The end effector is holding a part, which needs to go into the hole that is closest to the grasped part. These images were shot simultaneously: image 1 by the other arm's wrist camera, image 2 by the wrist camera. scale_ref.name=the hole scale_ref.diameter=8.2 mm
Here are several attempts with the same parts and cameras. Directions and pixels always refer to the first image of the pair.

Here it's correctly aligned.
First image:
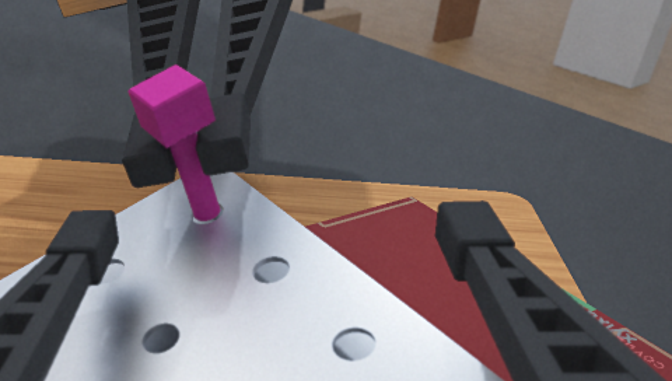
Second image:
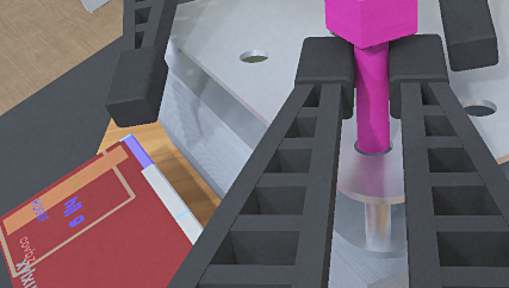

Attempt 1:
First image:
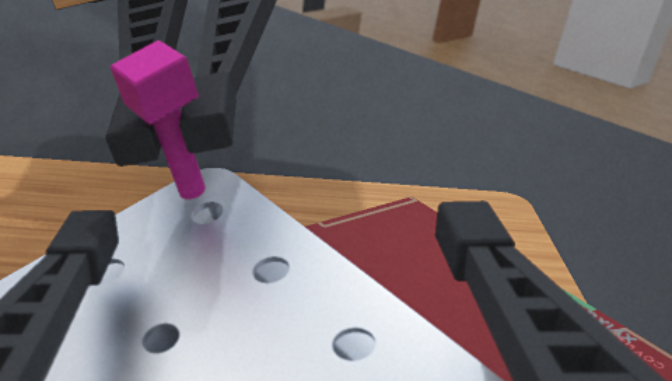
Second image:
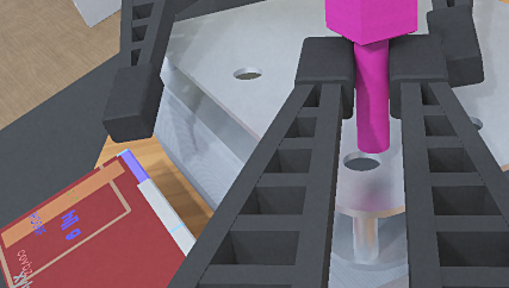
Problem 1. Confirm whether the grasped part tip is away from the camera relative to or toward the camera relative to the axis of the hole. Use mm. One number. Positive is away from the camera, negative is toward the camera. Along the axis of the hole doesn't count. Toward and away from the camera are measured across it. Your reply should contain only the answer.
3

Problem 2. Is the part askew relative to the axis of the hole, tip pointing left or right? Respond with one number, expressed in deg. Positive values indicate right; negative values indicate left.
0

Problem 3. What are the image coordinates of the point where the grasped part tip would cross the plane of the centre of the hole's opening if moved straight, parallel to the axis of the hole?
(198, 207)
